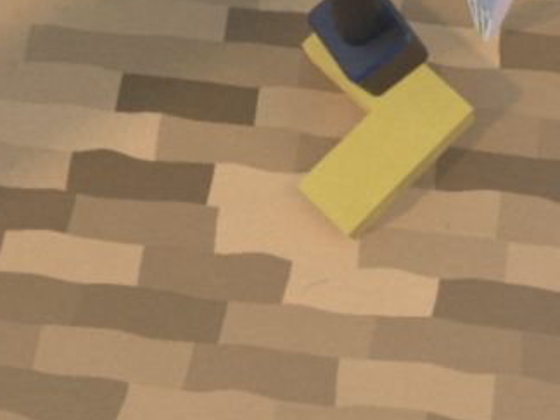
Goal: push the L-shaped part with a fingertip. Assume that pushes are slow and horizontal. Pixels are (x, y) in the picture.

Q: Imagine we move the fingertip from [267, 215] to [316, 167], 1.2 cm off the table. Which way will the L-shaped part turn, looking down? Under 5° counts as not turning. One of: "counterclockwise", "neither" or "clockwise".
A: neither
